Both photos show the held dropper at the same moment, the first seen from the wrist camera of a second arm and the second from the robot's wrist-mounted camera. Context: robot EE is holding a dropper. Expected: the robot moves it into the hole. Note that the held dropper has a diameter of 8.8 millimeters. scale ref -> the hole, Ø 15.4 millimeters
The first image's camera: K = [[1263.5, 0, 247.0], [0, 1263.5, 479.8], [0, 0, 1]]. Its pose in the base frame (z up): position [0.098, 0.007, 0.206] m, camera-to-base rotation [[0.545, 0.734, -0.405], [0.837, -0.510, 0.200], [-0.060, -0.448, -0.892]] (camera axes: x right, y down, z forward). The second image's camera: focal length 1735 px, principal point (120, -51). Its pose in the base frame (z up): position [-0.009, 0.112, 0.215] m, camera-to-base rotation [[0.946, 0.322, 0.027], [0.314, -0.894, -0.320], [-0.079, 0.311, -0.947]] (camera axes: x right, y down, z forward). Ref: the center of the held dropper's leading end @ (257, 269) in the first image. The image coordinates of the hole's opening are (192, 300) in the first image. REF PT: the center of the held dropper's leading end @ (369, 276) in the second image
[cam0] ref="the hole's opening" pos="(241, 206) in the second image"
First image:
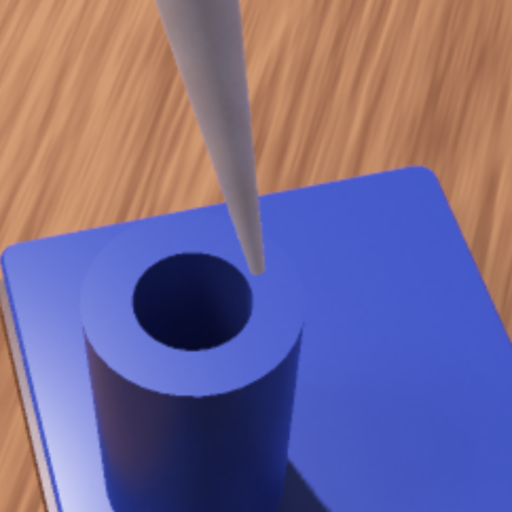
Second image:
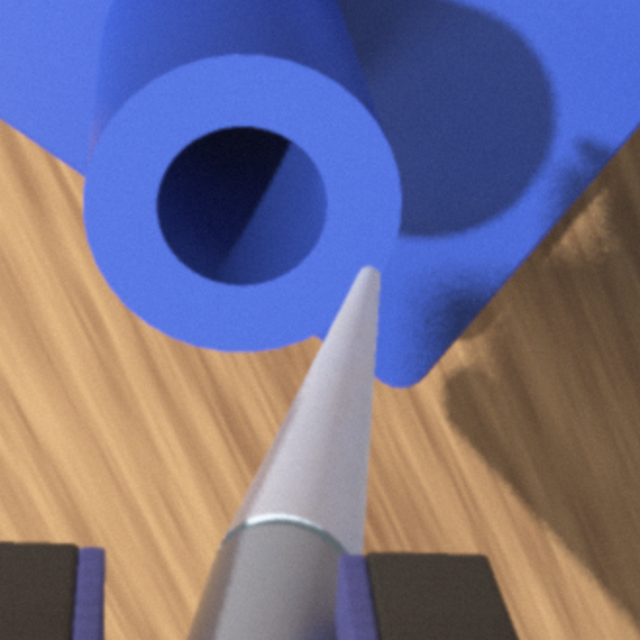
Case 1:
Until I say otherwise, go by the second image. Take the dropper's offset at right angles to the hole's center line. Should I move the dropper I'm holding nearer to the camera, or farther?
I should move it nearer.
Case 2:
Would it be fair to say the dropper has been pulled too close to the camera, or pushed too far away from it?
pushed
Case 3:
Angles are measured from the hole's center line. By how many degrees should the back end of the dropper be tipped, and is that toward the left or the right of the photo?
13°, toward the right.
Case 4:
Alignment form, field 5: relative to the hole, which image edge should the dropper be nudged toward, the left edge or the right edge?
Left edge
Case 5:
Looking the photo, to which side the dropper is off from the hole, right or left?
Right
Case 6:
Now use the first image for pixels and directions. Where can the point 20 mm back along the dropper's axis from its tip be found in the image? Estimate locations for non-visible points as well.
(227, 131)
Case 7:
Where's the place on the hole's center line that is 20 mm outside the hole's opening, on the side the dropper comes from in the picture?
(191, 195)
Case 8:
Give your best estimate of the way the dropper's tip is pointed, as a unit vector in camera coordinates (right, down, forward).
[0.16, 0.57, 0.80]
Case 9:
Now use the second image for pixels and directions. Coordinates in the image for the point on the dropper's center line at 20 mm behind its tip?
(336, 397)
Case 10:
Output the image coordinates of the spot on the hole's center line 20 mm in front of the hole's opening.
(253, 303)
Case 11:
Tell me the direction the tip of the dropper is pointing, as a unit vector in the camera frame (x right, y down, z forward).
[0.25, -0.25, 0.93]
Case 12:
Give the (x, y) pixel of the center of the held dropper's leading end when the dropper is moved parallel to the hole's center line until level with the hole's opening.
(350, 208)
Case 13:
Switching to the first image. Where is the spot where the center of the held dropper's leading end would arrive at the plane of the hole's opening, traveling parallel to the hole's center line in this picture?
(253, 341)
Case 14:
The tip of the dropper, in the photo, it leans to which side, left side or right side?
right
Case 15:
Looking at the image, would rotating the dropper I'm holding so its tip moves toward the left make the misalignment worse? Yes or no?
No
